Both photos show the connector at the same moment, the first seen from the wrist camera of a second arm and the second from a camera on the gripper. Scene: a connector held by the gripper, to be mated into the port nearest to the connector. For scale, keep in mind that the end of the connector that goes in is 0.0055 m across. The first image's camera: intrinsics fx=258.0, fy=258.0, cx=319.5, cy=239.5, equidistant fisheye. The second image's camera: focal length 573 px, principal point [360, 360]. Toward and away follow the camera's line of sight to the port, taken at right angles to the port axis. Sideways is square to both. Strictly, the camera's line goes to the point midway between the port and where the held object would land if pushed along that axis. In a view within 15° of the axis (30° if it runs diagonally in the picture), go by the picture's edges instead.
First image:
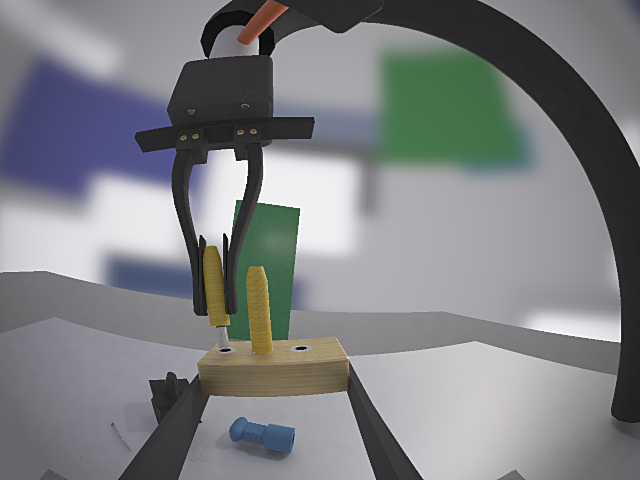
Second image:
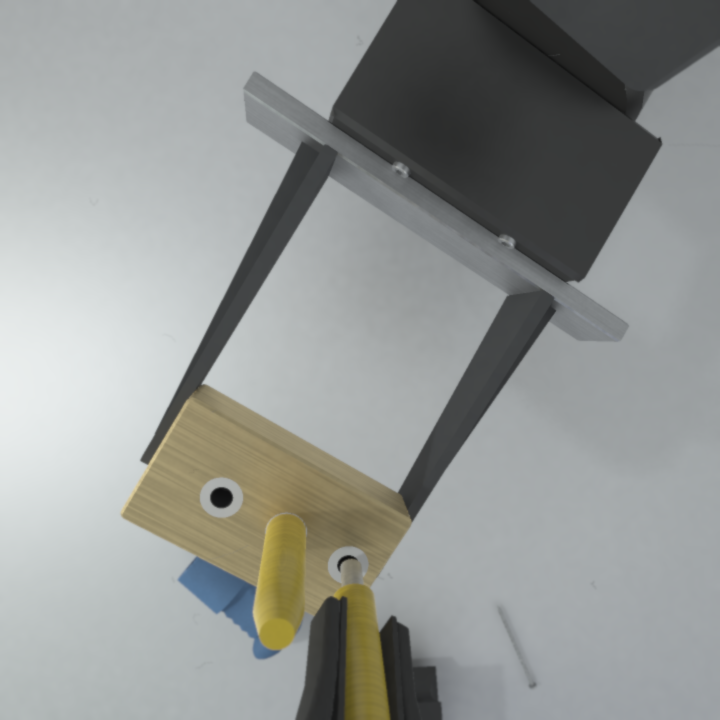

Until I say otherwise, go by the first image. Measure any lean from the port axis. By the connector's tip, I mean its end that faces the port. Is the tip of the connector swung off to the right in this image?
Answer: Yes.
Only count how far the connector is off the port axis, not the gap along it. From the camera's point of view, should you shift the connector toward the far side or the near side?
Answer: The far side
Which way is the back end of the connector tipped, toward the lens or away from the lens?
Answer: Away from the lens
